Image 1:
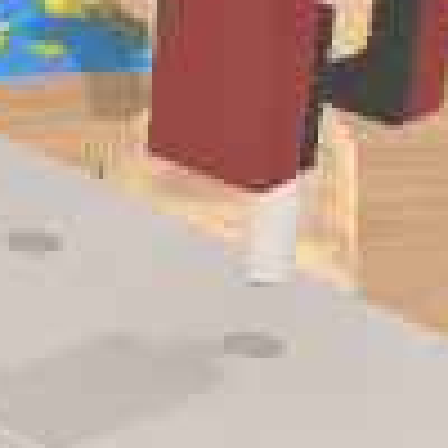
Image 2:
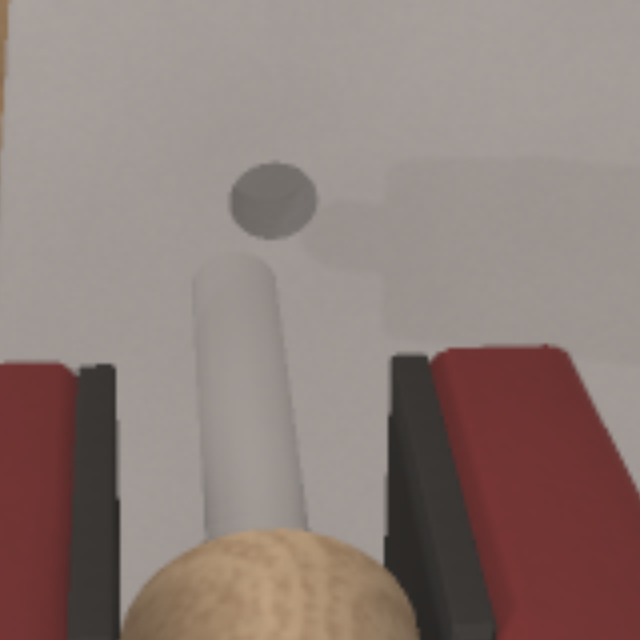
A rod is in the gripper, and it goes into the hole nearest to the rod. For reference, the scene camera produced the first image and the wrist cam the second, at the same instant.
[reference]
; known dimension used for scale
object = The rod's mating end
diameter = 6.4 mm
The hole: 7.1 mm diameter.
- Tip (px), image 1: x=263, y=279
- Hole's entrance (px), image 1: x=252, y=344
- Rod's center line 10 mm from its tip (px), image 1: x=273, y=203
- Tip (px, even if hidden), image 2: x=233, y=279
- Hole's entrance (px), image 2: x=273, y=201
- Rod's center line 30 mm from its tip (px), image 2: x=265, y=615
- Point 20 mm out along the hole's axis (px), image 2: x=298, y=379
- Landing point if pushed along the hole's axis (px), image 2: x=227, y=223
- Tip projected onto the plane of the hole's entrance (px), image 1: x=256, y=330

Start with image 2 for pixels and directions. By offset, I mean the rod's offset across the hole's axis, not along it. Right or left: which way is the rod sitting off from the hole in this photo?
left

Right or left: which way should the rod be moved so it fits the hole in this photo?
right

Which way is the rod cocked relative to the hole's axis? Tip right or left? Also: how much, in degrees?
Right, 0.1°

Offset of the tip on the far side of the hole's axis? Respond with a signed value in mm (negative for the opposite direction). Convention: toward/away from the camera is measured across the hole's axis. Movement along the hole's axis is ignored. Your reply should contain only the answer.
1.5

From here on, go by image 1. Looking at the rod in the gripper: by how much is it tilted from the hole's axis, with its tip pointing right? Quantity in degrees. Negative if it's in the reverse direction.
0.0
